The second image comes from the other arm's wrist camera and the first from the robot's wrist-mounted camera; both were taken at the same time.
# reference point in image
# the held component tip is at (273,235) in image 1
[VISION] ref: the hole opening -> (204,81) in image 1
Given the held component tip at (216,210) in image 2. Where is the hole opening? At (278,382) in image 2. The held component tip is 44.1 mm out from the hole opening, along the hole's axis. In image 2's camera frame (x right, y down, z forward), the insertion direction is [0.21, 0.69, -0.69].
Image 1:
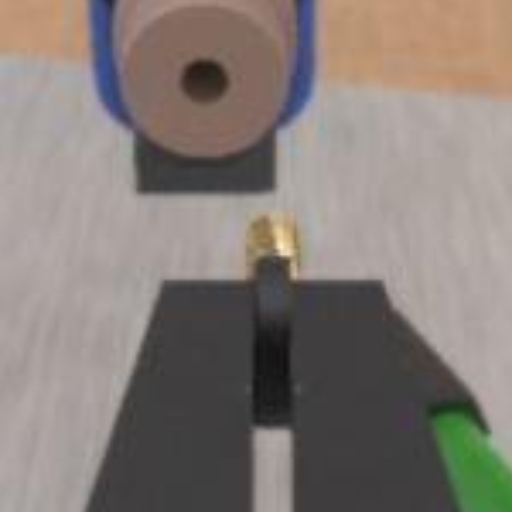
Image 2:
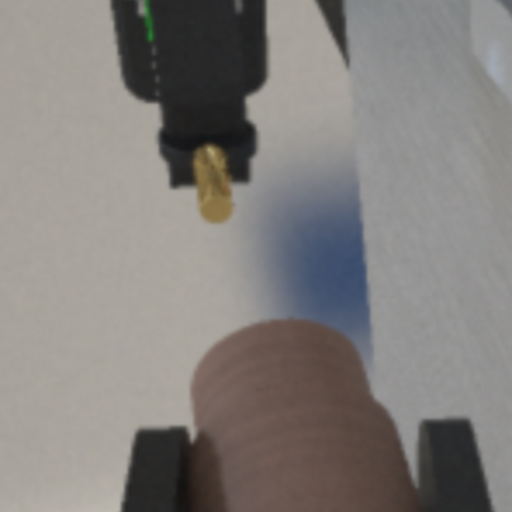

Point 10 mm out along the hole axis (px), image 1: (203,116)
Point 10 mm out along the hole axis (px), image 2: (266,325)
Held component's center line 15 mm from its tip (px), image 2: (209,152)
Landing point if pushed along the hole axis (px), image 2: (256,427)
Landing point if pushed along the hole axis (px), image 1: (262,58)
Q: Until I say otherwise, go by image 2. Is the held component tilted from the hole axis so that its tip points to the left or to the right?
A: Left
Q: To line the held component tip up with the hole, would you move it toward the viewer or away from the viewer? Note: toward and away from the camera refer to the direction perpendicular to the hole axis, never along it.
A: Toward
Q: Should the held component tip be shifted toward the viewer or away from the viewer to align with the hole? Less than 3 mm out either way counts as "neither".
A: Toward
